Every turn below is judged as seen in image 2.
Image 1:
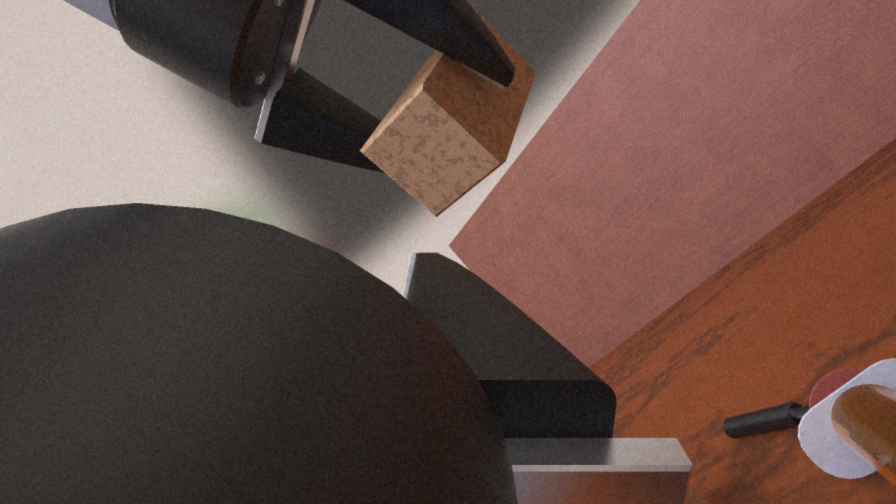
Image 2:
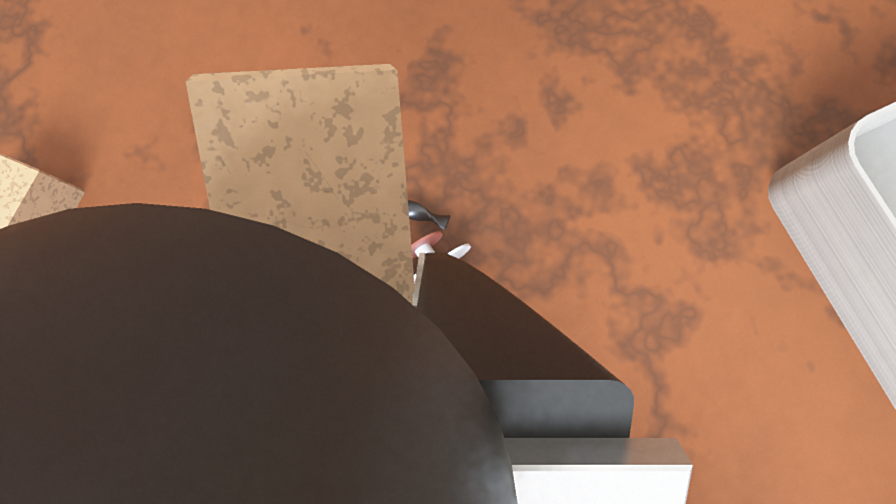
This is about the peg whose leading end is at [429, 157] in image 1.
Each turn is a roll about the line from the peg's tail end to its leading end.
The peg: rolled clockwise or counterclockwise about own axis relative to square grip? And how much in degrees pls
14° counterclockwise
